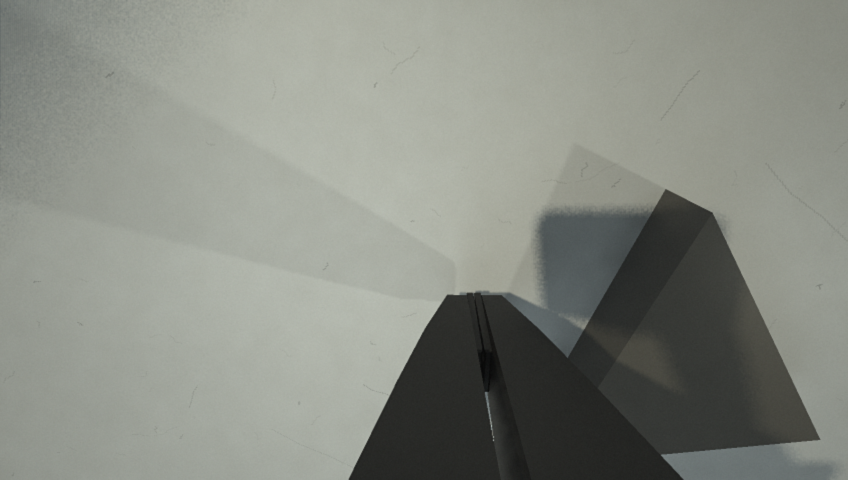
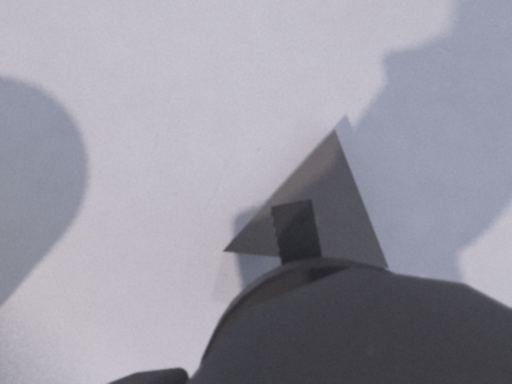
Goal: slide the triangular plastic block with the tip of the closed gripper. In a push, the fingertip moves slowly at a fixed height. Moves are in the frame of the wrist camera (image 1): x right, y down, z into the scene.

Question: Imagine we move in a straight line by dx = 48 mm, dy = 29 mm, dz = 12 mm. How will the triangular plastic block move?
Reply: It slides, and turns counterclockwise by about 35° (seen from above).

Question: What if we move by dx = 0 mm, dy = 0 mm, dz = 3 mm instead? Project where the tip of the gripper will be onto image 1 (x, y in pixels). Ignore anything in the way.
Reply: (471, 308)

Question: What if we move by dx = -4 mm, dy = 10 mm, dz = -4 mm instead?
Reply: (458, 356)

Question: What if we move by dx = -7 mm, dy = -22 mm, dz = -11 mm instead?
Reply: (445, 219)

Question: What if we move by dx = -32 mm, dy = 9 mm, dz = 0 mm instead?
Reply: (340, 348)
